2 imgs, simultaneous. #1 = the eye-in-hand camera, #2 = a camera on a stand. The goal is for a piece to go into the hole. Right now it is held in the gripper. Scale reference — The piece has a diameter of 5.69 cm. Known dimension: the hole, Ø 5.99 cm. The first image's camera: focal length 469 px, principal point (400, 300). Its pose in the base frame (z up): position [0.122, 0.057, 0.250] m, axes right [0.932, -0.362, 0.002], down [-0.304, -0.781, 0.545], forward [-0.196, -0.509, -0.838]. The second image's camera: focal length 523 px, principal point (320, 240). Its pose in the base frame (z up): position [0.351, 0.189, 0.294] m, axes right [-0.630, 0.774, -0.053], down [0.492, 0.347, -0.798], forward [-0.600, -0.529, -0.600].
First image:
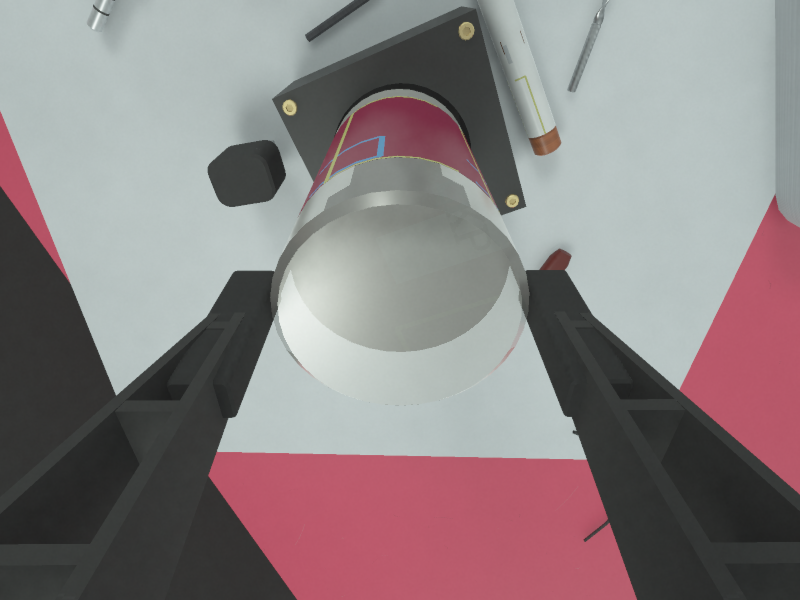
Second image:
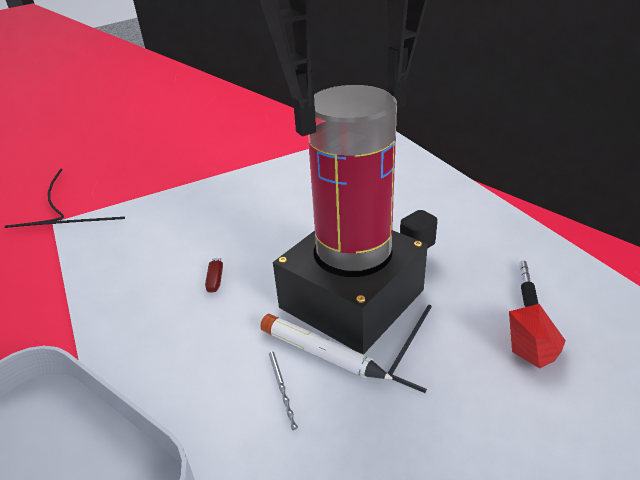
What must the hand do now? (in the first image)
It's lined up and straight, so guide it straight in.

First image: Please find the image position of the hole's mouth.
(401, 158)

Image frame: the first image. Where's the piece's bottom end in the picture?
(399, 160)

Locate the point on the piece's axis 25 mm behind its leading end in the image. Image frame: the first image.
(399, 179)

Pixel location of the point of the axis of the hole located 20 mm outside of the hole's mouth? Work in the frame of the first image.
(402, 173)

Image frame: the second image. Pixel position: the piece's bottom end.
(353, 248)

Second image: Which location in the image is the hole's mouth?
(352, 251)

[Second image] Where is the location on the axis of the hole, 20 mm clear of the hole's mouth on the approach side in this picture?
(352, 229)

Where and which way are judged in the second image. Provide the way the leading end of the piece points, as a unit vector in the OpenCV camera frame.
[0.05, 0.80, 0.60]

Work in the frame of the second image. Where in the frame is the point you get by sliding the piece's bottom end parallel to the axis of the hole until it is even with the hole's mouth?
(353, 250)

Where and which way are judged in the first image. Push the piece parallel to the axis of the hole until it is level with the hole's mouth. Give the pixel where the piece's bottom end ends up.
(399, 158)

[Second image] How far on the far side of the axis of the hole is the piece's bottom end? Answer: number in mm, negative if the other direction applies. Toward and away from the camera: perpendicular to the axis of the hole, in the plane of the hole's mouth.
0.4

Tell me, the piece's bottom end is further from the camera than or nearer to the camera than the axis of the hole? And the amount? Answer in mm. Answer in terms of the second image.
Further, 0.4 mm
